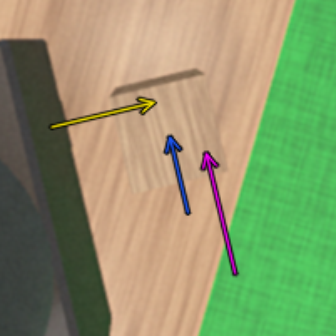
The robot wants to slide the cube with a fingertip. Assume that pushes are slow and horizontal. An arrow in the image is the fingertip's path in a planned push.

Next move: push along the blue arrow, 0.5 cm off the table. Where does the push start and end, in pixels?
From [188, 213] to [170, 137]

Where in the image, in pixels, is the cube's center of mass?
[166, 125]

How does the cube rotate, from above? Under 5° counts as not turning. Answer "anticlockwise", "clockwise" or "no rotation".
no rotation
